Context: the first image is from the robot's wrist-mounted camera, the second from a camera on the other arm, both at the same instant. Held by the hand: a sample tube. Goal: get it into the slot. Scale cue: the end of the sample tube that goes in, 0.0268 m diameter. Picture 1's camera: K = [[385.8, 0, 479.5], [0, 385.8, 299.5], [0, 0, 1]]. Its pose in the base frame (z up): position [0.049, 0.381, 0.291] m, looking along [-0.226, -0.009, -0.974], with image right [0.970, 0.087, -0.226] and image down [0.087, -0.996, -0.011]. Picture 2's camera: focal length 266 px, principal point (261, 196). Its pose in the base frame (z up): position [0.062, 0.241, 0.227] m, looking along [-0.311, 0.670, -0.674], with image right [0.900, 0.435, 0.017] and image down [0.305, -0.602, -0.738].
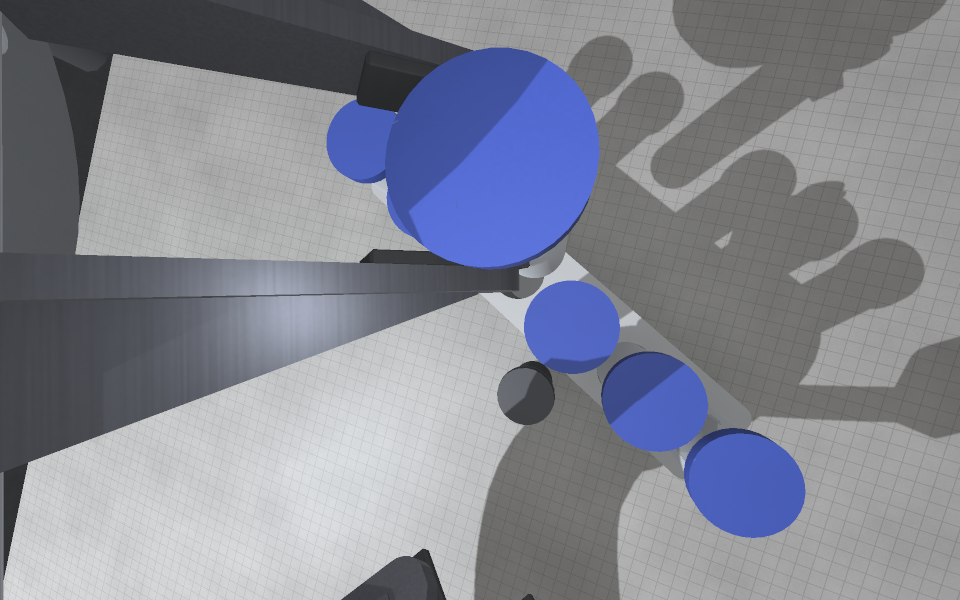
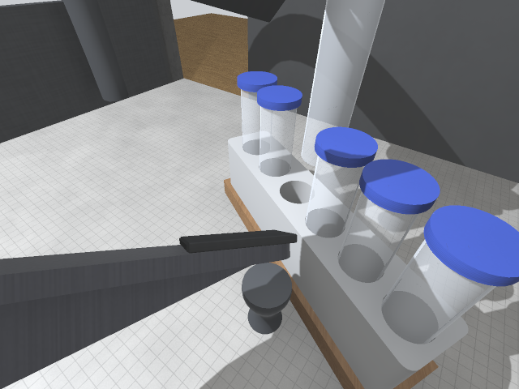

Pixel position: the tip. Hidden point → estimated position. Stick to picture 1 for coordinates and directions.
(534, 247)

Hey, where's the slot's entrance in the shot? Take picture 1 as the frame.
(518, 272)

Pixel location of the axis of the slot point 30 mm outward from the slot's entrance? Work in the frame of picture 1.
(509, 267)

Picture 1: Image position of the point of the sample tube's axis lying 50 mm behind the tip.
(524, 229)

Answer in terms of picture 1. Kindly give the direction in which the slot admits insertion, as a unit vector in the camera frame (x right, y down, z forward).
[0.23, 0.01, 0.97]

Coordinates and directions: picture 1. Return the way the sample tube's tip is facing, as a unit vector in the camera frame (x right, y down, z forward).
[0.20, -0.02, 0.98]

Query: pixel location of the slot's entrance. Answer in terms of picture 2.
(297, 191)

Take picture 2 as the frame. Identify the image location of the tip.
(319, 157)

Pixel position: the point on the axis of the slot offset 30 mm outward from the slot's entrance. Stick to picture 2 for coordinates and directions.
(301, 159)

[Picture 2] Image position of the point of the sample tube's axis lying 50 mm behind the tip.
(335, 87)

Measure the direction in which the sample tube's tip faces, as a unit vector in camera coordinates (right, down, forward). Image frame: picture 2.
[-0.03, 0.71, 0.70]

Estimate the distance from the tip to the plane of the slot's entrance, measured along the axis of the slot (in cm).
2.96 cm

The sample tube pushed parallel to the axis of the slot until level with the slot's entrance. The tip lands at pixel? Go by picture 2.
(313, 188)

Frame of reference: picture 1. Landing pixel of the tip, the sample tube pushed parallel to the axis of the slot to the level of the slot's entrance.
(539, 255)

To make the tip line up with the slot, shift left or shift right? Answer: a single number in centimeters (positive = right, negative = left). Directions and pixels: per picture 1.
-1.12

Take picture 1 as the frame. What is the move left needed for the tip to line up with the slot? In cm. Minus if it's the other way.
1.12

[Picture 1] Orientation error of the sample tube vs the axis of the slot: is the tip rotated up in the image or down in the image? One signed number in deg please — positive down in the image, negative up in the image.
-2

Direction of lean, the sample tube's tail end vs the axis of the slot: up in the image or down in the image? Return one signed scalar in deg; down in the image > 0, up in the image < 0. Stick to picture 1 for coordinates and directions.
2

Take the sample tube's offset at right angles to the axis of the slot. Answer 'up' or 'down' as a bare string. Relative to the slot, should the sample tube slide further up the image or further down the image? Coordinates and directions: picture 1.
down

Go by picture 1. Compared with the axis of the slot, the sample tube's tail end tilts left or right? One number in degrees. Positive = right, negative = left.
1

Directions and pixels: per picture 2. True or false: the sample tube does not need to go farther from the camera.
True

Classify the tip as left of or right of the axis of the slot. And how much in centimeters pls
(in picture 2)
Right, 1.22 cm
